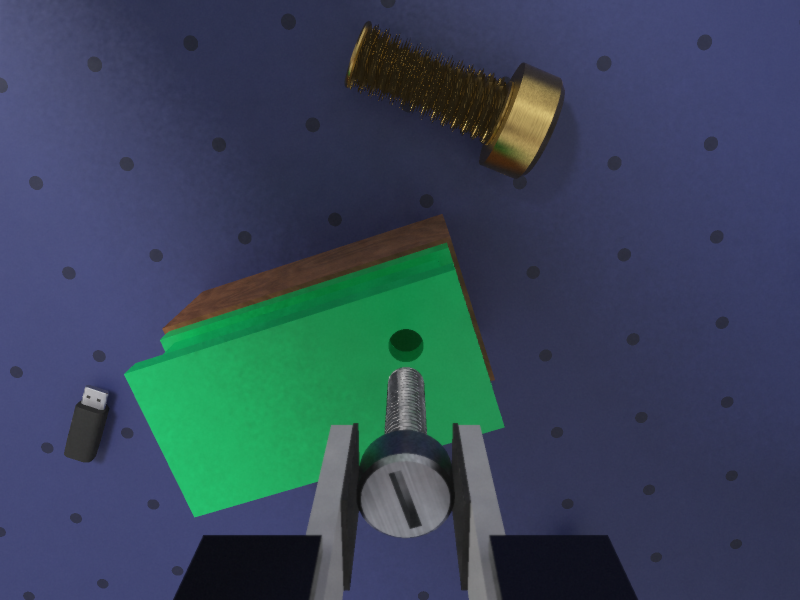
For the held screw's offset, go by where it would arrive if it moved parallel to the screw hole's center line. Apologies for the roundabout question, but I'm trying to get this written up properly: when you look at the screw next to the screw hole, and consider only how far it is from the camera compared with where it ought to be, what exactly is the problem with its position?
It's too far from the camera
